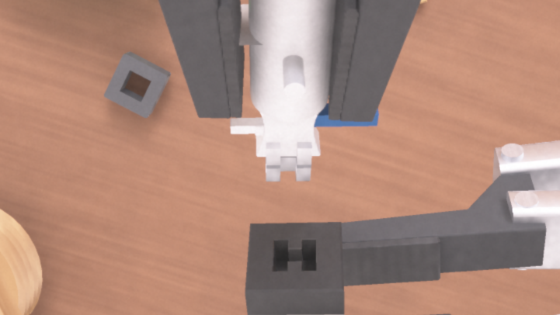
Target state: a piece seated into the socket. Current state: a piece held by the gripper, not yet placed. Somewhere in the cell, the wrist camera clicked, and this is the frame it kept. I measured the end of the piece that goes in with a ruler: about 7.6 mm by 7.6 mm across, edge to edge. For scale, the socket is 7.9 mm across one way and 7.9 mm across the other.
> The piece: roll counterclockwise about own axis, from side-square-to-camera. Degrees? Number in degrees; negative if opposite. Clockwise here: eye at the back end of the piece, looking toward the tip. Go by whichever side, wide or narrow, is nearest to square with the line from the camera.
3

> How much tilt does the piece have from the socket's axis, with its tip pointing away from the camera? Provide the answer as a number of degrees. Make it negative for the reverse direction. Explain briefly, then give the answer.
If it were straight, the piece would be seen about 50° from end-on
It's seen about 40° from end-on
Its back end leans 50 - 40 = 10° toward the camera, so its tip points away from the camera
Answer: 10

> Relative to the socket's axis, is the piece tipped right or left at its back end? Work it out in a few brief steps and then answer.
Tip at (287, 165)
30 mm back along its center line: (291, 34)
If it were straight, that would be at (277, 16)
The difference has a component of 12.1 px right
At about 6.65 px/mm, that's 12.1 / 6.65 = 1.8 mm
Its back end leans asin(1.8 / 30) = 3° that way, so its tip points left
Answer: right

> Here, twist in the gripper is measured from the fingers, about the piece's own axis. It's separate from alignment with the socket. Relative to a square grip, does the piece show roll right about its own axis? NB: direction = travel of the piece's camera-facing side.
yes

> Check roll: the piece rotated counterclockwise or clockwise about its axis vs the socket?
counterclockwise

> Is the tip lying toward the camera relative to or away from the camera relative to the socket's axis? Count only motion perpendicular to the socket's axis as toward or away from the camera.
away

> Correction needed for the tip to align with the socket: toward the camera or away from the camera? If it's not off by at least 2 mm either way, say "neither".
toward

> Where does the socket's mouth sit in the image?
(294, 254)

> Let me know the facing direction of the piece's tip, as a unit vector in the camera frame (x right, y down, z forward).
[0.00, 0.64, 0.77]

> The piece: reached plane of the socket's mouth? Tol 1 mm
no

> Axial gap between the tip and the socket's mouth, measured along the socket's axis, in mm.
17.2 mm

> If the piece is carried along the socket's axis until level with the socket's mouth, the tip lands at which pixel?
(291, 234)
